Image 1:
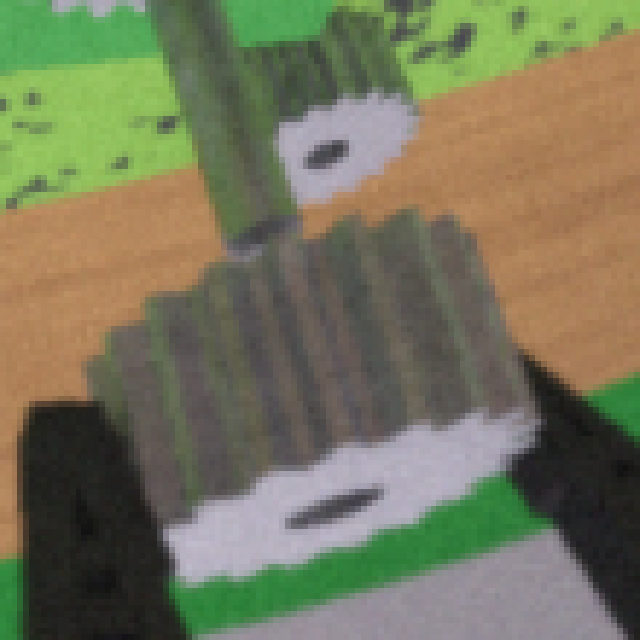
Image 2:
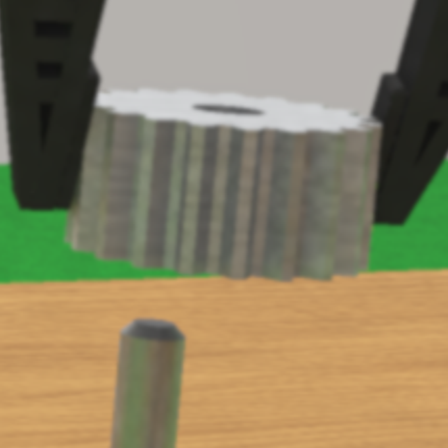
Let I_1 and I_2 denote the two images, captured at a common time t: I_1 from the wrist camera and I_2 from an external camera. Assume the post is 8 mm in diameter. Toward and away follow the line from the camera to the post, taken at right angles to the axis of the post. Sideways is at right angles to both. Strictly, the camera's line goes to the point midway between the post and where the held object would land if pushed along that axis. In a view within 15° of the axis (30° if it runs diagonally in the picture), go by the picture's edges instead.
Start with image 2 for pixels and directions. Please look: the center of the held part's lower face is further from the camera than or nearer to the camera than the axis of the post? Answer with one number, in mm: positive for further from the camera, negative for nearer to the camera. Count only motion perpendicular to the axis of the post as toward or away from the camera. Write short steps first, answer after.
Image 2: leading end at (215, 253), post at (154, 322)
Image 1: leading end at (282, 320), post at (269, 252)
Let g be the gap along the axis, d the offset away from image 2's camera, and s the offset to the right in image 2
s ≈ 6.5 mm
In image 2 it looks 8.9 mm out along the axis: 0.98 g + 0.18 d = 8.9
In image 1 it looks -0.6 mm across the axis (right is positive): -0.79 d - 0.61 s = -0.6
Solving: g = 9.9 mm, d = -4.3 mm
Answer: -4.3
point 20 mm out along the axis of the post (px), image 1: (327, 449)
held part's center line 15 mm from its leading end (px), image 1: (328, 481)
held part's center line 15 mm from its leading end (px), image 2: (226, 129)
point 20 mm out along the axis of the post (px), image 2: (168, 159)
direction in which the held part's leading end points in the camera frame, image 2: [-0.07, 0.99, 0.13]
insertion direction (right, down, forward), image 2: [-0.07, 0.99, 0.13]
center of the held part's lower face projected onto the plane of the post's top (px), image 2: (207, 333)
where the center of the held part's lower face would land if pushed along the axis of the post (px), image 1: (252, 222)
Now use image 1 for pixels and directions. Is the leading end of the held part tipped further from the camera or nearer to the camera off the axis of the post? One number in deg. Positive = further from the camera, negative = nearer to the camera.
0
